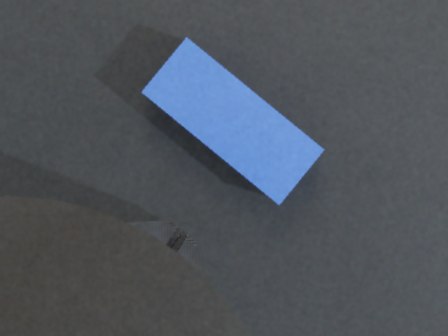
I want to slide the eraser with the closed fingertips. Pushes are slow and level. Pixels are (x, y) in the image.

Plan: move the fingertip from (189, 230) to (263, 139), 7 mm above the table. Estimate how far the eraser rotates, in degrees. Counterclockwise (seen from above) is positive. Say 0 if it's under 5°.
28

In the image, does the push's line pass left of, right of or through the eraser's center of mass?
Right of it

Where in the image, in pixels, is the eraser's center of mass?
(233, 120)

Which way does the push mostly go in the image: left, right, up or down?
up
